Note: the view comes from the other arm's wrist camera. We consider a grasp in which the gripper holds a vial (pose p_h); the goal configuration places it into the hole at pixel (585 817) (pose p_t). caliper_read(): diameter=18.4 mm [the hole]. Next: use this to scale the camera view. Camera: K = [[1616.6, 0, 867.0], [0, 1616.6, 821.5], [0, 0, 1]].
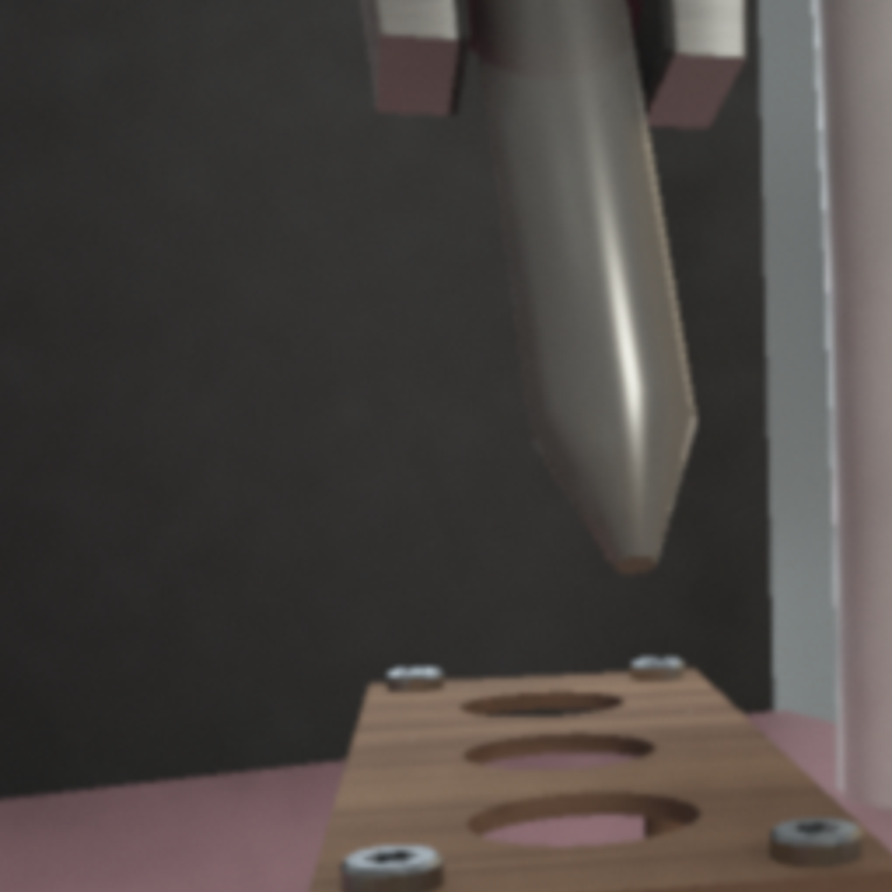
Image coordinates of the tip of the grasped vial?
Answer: [635, 564]

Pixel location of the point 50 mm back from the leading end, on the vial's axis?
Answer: [571, 148]

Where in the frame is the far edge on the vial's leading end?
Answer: [636, 573]

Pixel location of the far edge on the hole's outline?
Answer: [586, 792]

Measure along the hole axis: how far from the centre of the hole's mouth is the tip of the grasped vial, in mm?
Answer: 16.5 mm

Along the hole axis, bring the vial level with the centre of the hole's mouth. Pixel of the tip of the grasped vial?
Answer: [641, 722]

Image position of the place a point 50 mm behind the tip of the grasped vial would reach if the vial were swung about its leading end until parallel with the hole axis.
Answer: [613, 39]

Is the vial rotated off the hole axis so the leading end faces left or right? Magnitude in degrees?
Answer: Right, 5 degrees

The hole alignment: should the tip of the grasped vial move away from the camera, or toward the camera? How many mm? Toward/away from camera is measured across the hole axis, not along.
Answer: Toward, 43.1 mm

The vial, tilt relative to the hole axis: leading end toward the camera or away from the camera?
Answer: Toward

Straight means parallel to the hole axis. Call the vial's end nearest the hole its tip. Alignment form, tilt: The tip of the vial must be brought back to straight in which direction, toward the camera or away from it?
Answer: The tip must be brought back 28° away from the camera.

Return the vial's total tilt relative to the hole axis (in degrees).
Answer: 29 degrees
